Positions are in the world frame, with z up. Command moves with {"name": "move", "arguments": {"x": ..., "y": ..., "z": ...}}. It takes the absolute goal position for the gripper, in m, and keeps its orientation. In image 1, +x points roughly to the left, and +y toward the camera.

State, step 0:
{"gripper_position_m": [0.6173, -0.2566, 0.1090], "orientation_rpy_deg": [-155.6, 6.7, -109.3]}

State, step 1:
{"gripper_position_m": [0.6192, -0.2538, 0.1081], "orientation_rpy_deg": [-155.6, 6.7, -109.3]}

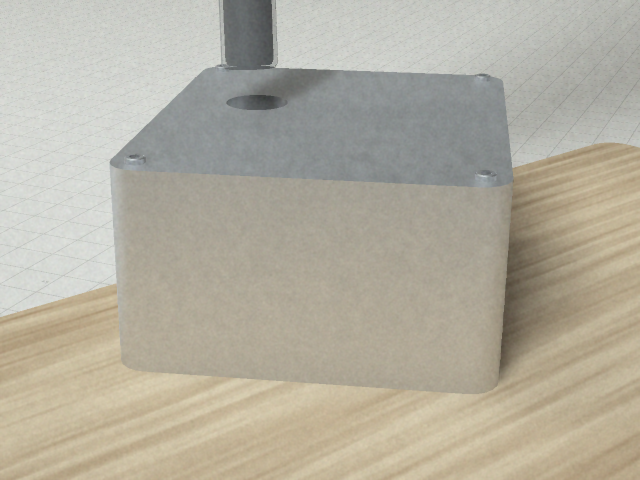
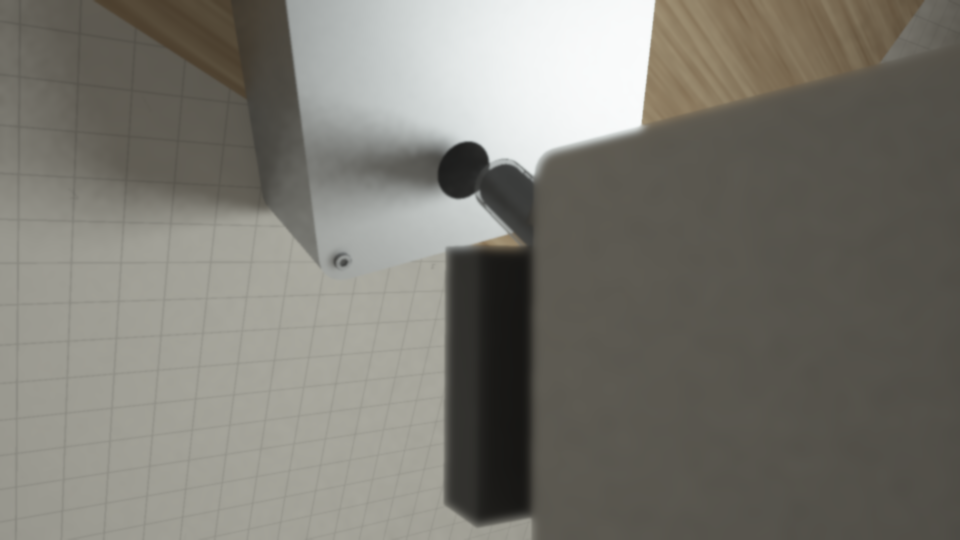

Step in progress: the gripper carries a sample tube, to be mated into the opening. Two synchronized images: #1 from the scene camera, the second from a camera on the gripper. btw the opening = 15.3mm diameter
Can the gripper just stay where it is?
{"name": "move", "arguments": {"x": 0.6192, "y": -0.2538, "z": 0.1081}}
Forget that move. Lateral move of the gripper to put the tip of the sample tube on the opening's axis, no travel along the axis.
{"name": "move", "arguments": {"x": 0.6178, "y": -0.2578, "z": 0.1081}}
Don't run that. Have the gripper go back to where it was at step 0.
{"name": "move", "arguments": {"x": 0.6173, "y": -0.2566, "z": 0.1090}}
